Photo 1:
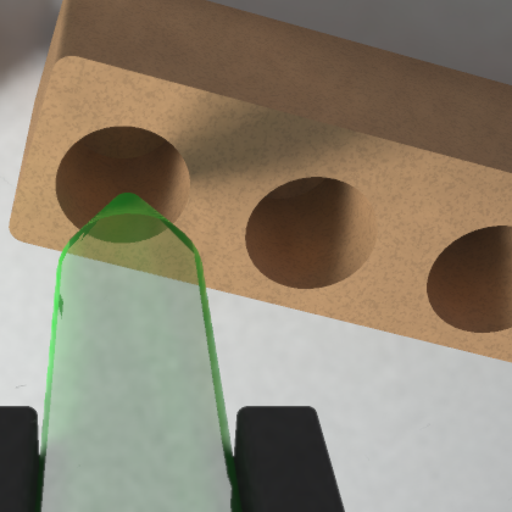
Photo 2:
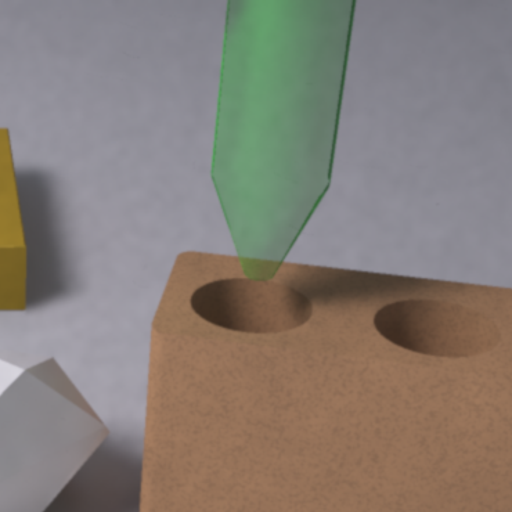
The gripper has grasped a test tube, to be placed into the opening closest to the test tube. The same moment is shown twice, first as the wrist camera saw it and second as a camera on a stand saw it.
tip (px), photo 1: (127, 206)
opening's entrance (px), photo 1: (122, 186)
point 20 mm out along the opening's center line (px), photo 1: (122, 240)
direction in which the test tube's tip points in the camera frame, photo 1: [0.00, -0.39, 0.92]
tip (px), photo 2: (258, 274)
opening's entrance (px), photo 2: (251, 304)
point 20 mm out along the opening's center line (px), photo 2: (259, 223)
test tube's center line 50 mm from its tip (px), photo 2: (284, 57)
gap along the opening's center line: 7.6 mm
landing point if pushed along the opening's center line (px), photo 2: (255, 305)
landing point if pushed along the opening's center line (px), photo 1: (127, 187)
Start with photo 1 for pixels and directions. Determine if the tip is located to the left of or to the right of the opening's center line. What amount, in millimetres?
right, 0.9 mm
